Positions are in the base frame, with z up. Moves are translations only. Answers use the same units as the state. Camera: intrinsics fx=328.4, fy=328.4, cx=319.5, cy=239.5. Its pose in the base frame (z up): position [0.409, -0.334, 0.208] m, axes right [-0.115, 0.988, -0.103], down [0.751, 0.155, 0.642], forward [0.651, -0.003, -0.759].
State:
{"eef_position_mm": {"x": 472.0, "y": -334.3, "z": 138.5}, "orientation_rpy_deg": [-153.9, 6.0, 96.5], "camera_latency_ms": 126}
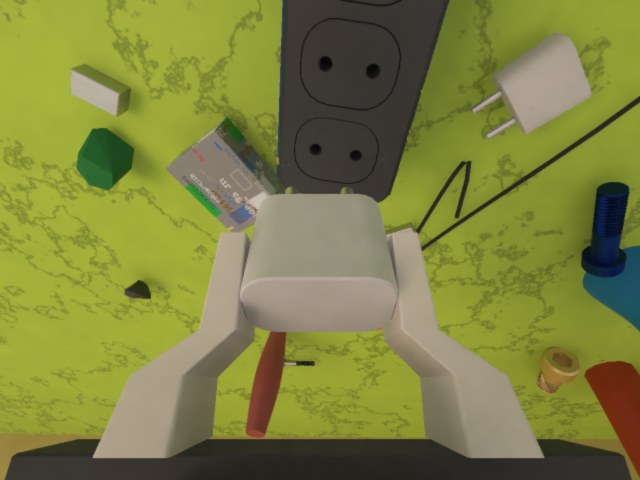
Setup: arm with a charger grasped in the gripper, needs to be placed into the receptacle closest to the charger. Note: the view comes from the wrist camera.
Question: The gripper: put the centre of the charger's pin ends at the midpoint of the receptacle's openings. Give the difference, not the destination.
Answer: {"x": 6.9, "y": 3.6, "z": -45.7}
